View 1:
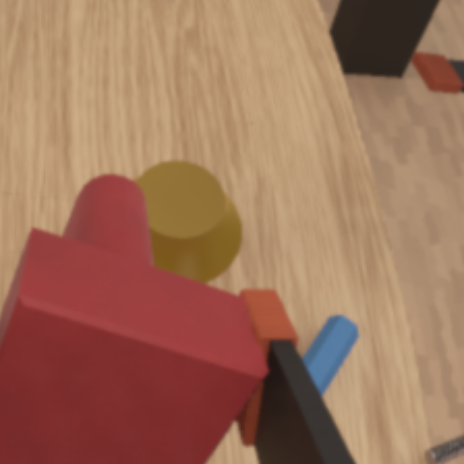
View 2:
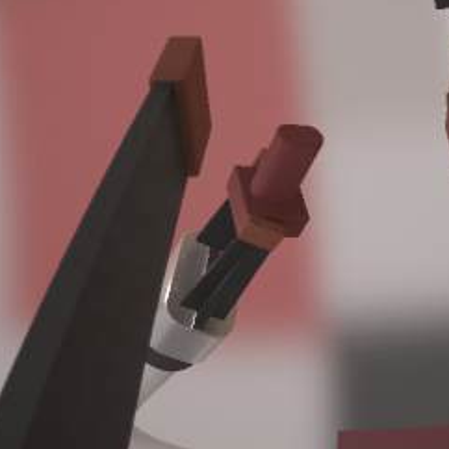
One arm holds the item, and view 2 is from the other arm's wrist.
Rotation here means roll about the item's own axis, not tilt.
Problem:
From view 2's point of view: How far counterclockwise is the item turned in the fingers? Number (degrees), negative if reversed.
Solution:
21
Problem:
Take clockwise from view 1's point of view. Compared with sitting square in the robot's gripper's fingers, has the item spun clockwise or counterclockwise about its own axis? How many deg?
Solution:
Clockwise, 21°
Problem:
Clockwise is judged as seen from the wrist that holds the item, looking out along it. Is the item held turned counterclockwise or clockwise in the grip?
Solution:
Clockwise
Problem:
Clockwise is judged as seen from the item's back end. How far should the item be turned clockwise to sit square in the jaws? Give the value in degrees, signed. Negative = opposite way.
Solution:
-21
